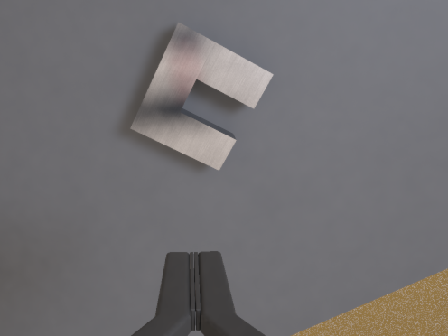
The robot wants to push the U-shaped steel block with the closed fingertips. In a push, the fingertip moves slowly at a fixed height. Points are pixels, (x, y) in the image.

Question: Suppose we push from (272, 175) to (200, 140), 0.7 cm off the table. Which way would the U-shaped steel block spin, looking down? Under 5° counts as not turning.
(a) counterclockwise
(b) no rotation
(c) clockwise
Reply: c
